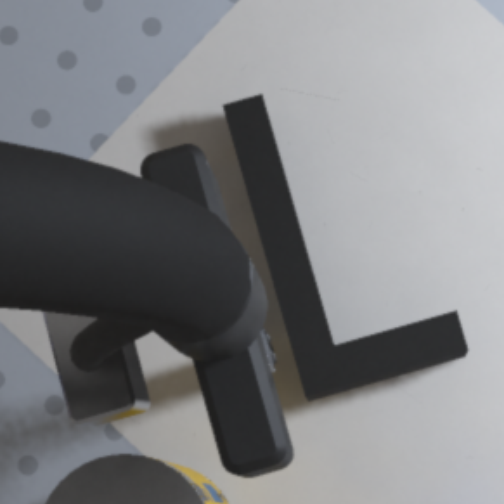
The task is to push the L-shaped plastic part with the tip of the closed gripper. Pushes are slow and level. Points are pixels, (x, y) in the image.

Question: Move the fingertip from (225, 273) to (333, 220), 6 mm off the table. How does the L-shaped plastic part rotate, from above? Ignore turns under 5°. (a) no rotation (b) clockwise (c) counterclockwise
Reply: b
